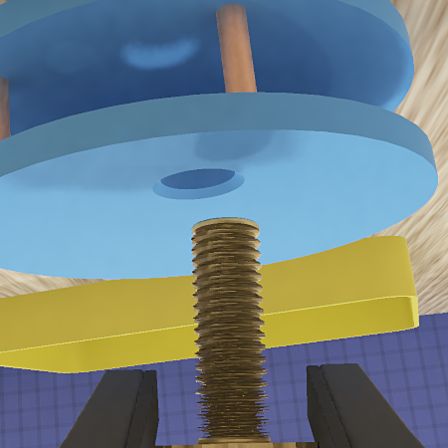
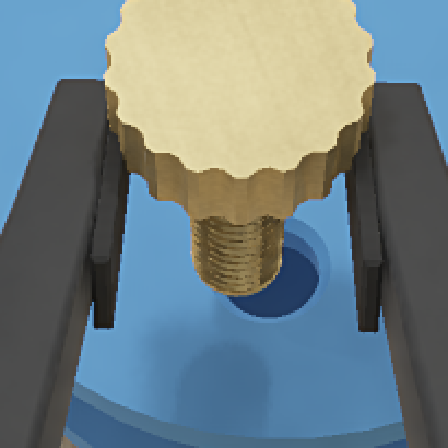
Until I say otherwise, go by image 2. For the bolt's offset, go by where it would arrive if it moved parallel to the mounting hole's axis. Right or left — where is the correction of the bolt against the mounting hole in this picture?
Right
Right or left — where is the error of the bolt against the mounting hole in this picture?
Left
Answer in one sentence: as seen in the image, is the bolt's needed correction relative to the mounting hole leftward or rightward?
Its needed correction is rightward.
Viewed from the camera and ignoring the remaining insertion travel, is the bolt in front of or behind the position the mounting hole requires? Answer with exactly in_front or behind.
in_front
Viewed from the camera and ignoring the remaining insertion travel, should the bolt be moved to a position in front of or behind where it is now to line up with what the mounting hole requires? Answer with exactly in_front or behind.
behind
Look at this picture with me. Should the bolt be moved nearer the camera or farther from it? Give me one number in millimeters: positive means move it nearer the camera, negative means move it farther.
-2.6 mm
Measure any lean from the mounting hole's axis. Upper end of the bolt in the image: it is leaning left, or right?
right
